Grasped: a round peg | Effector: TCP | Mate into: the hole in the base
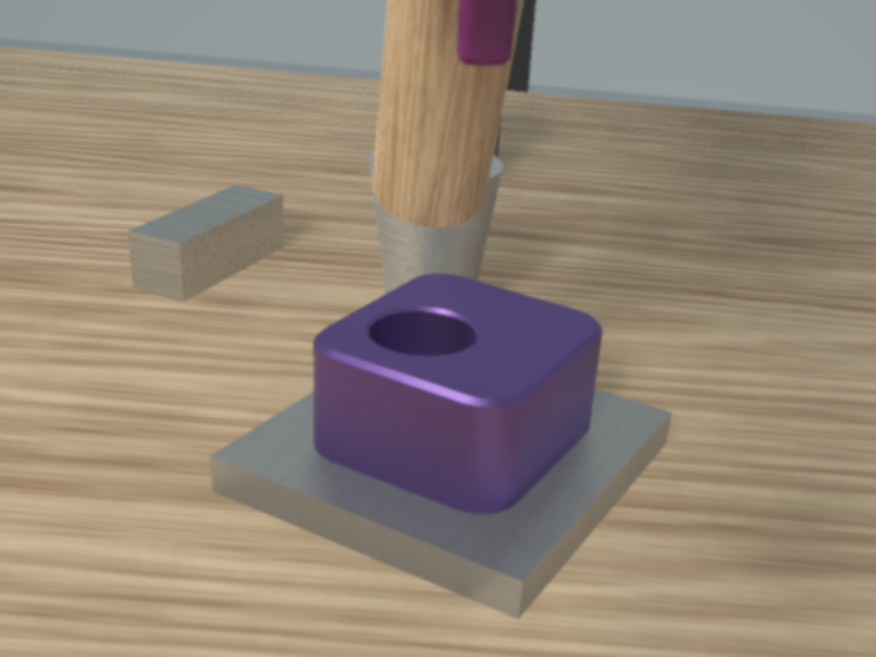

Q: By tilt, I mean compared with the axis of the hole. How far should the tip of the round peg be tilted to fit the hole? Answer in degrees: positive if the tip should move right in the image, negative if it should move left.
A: +4°
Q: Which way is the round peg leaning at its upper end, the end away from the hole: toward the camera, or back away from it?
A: Toward the camera
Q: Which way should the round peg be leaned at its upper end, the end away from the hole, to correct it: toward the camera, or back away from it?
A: Back away from it
